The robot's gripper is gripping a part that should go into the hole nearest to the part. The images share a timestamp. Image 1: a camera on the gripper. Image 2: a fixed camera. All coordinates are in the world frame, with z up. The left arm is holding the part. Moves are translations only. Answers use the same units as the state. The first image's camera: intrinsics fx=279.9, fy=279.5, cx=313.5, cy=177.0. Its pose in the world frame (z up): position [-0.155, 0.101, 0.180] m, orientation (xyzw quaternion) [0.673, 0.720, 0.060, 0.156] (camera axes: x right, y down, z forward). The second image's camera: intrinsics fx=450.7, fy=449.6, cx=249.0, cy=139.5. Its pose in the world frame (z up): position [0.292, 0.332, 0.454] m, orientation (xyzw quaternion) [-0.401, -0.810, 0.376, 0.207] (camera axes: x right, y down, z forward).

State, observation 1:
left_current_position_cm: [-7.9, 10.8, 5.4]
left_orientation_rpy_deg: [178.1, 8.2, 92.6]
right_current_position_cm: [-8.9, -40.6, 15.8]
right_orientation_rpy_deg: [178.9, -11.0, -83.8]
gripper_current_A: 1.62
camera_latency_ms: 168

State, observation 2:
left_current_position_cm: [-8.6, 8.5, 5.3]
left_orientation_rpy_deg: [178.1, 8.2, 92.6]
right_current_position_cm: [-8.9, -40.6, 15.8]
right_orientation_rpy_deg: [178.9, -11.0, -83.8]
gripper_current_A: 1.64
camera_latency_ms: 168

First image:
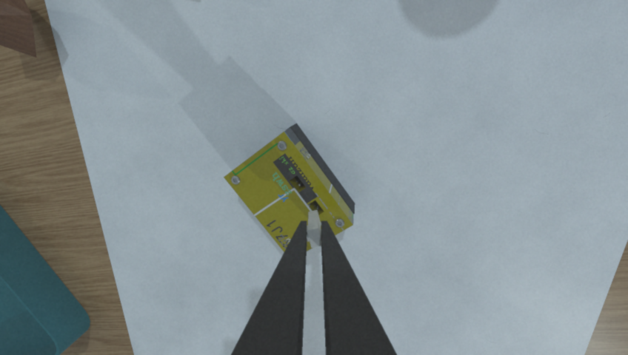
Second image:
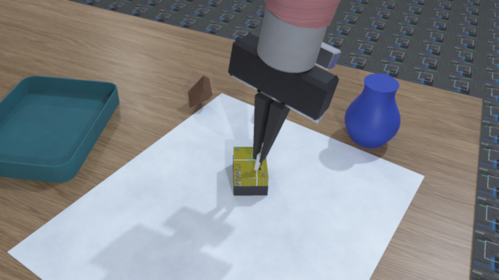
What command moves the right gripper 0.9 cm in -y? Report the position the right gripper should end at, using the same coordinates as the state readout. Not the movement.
[-8.9, -41.5, 15.8]

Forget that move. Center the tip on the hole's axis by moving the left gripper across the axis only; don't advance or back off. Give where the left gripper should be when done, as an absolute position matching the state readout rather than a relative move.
[-9.1, 8.5, 5.3]

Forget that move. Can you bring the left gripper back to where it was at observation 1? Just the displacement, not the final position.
[0.7, 2.3, 0.1]
